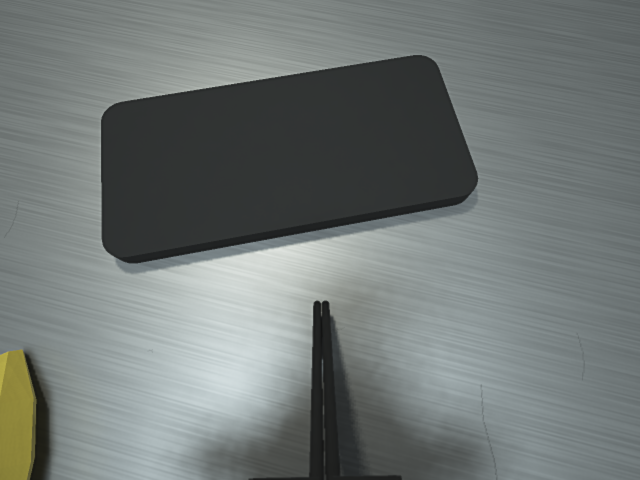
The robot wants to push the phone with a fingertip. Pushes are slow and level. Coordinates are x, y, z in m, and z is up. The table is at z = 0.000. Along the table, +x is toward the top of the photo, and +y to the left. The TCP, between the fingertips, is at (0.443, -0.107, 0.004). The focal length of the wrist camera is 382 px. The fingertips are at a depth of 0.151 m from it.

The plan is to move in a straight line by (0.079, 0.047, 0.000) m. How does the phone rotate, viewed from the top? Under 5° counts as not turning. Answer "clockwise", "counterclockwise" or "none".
clockwise

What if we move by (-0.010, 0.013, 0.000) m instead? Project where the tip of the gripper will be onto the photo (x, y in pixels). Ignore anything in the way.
(288, 343)
